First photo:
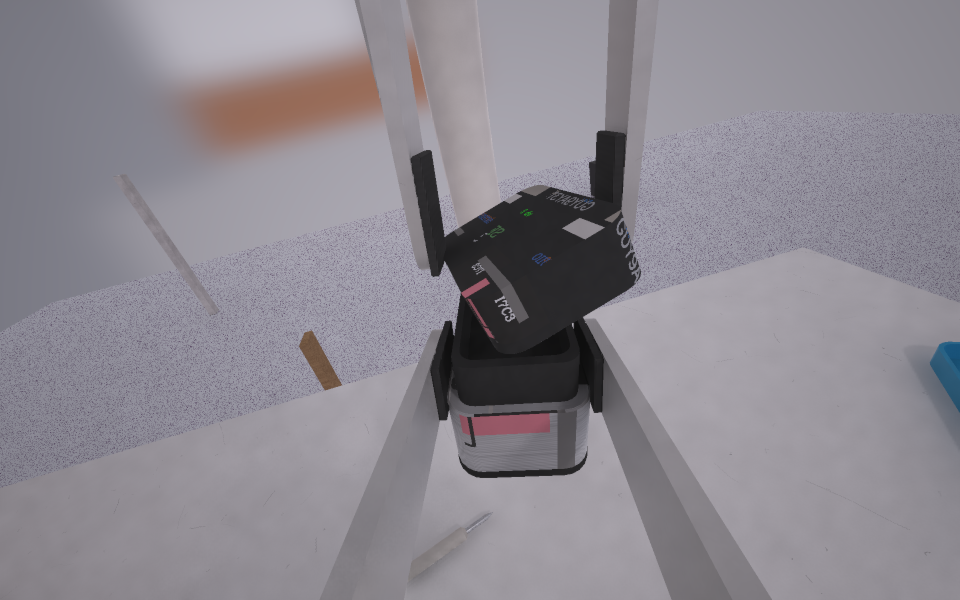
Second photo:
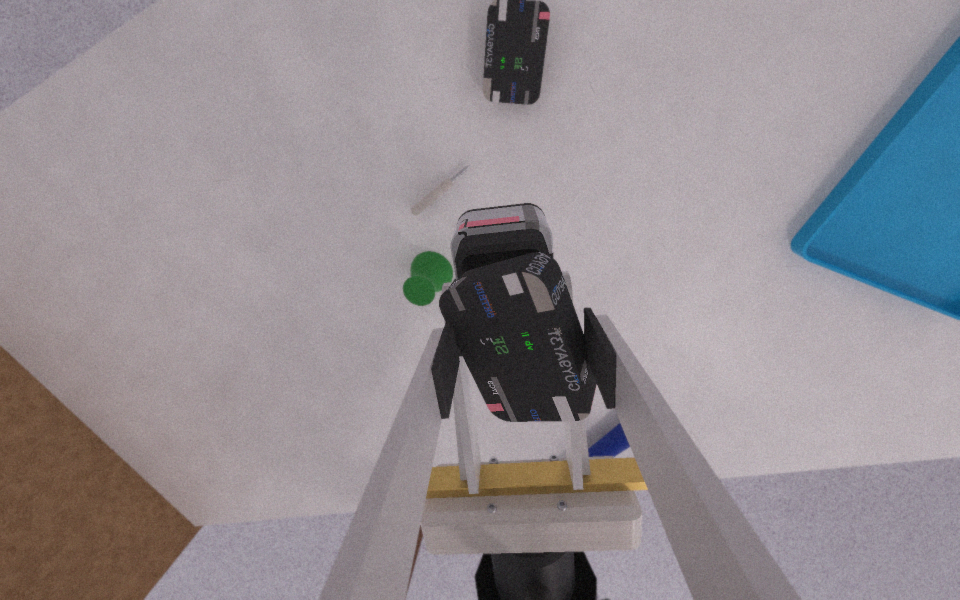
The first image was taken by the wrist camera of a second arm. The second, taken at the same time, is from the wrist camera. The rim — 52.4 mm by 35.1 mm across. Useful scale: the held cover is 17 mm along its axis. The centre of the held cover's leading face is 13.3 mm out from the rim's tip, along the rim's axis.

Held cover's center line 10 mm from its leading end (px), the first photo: (519, 249)
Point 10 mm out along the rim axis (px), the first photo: (509, 283)

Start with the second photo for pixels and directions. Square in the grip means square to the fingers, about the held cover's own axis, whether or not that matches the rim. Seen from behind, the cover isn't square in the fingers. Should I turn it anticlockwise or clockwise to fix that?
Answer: clockwise

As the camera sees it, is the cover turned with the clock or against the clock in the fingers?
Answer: against
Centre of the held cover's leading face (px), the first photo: (533, 278)
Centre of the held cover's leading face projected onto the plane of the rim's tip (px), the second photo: (525, 312)

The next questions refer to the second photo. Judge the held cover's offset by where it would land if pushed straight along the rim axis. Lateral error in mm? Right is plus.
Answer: 7 mm

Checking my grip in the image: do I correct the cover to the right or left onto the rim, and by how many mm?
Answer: Left, 7 mm
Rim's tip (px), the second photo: (506, 306)
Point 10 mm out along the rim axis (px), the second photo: (507, 318)

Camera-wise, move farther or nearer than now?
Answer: Nearer
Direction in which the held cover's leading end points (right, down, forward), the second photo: [0.40, -0.46, 0.79]
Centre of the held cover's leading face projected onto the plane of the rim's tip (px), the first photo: (535, 315)

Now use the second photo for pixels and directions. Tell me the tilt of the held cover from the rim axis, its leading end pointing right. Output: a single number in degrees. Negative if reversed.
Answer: 21.1

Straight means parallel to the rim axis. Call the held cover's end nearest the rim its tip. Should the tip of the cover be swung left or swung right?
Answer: It should be swung left.
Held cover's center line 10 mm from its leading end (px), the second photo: (519, 345)
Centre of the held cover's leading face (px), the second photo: (527, 330)
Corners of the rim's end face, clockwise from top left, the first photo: (463, 277), (554, 269), (583, 361), (449, 369)
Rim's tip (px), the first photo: (511, 310)

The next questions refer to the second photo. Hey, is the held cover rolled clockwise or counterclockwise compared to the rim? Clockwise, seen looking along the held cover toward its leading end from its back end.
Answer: Counterclockwise
